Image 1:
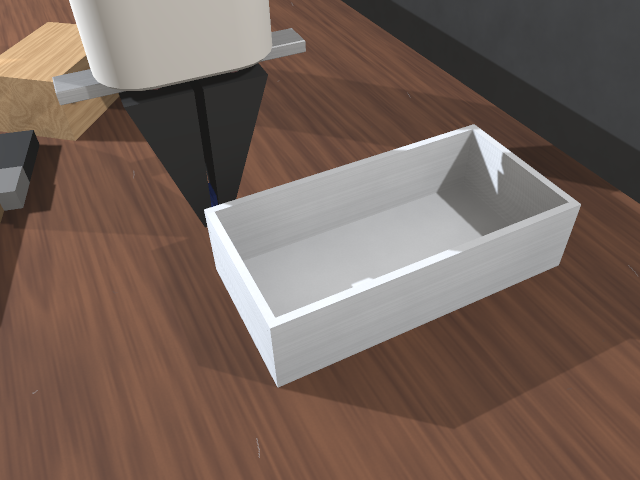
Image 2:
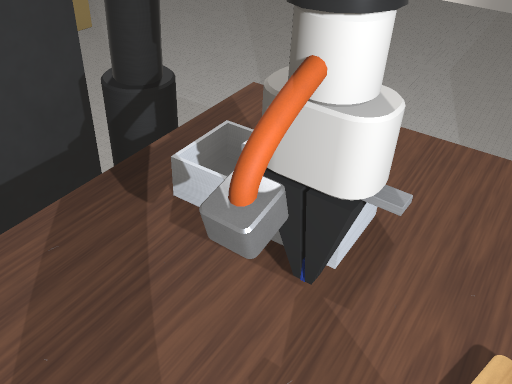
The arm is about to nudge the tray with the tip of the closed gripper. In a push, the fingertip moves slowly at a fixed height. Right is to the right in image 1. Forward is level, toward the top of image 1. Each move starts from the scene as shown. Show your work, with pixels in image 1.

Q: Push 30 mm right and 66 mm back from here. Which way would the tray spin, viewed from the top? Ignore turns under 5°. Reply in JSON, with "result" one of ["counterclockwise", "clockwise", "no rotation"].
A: Center of mass: (388, 246)
Path: (214, 218) to (258, 308)
Looking along the push, its line passes 73 mm right of the center of mass.
Pushing on the right turns it counterclockwise.
Answer: {"result": "counterclockwise"}

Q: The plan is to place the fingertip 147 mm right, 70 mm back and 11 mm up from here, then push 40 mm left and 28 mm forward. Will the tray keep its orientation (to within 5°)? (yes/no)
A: Center of mass: (388, 246)
Path: (511, 294) to (415, 253)
Looking along the push, its line passes 1 mm left of the center of mass.
That leaves almost no lever to turn it.
Answer: yes
